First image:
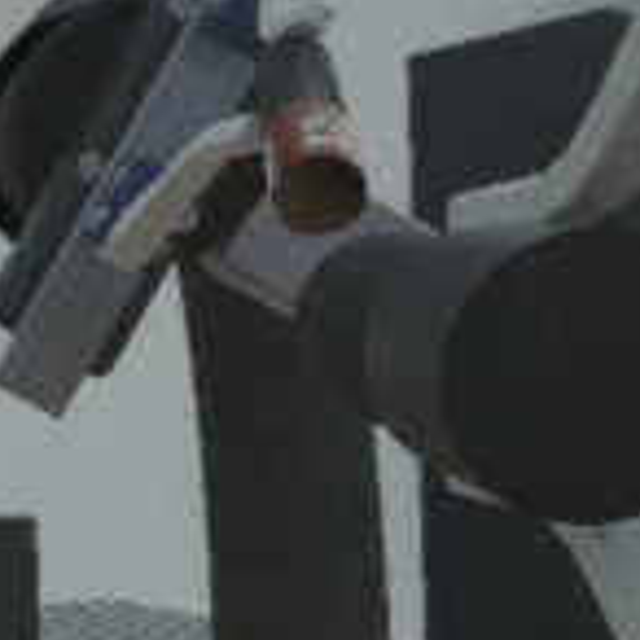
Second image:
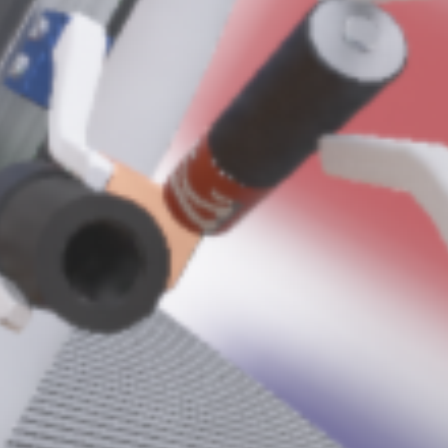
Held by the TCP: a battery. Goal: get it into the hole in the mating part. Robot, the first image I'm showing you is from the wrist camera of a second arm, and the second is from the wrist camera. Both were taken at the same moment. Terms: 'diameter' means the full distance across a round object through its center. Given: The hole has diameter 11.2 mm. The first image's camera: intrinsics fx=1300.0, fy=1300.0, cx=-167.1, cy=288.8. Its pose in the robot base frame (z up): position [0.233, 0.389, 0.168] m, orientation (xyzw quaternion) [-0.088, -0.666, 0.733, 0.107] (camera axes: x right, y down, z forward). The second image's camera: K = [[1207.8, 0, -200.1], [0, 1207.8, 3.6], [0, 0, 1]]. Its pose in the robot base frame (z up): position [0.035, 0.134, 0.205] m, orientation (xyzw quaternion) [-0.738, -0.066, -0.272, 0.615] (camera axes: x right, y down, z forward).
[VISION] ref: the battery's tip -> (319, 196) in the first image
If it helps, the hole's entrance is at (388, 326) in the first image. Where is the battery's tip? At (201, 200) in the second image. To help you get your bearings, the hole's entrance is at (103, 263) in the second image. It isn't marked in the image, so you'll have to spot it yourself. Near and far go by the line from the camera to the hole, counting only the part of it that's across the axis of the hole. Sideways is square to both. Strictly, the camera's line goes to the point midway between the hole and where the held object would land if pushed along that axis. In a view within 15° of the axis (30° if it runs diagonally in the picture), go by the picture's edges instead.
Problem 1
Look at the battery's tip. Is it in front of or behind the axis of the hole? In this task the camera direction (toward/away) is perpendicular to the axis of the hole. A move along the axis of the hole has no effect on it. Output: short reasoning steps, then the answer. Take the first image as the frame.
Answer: Tip at (319, 196), hole at (388, 326)
Gap along the axis ≈ 12.5 mm
Pushed straight in, it lands at (362, 197)
Its miss has a component of 46.4 px toward the viewer
Scale that way ≈ 9.67 px/mm
Offset = 46.4 / 9.67 = 4.8 mm
So: in front
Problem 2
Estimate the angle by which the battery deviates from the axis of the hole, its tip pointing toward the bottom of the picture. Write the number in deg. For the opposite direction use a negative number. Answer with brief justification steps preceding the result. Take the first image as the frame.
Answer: Tip at (319, 196)
30 mm back along its center line: (299, 102)
If it were straight, that would be at (239, 195)
The difference has a component of 98.4 px toward the top of the picture
At about 7.53 px/mm, that's 98.4 / 7.53 = 13.1 mm
Its back end leans asin(13.1 / 30) = 26° that way, so its tip points toward the bottom of the picture
So: 26
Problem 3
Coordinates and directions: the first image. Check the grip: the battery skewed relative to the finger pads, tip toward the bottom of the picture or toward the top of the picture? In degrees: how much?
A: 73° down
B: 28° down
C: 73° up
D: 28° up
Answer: B
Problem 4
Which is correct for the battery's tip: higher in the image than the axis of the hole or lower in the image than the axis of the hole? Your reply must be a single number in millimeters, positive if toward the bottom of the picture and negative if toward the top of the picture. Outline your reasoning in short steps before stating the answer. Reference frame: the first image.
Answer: Tip at (319, 196), hole at (388, 326)
Gap along the axis ≈ 12.5 mm
Pushed straight in, it lands at (362, 197)
Its miss has a component of 124.3 px toward the top of the picture
Scale that way ≈ 9.7 px/mm
Offset = 124.3 / 9.7 = 12.8 mm
So: -12.8
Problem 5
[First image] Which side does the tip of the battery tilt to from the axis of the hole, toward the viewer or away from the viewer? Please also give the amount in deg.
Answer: toward, 11°
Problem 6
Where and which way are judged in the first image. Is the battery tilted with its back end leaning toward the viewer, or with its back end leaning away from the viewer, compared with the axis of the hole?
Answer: away
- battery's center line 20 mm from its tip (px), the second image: (262, 137)
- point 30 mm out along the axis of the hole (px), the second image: (186, 306)
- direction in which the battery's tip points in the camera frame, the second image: [-0.07, 0.51, 0.86]
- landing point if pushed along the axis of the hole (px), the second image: (165, 189)
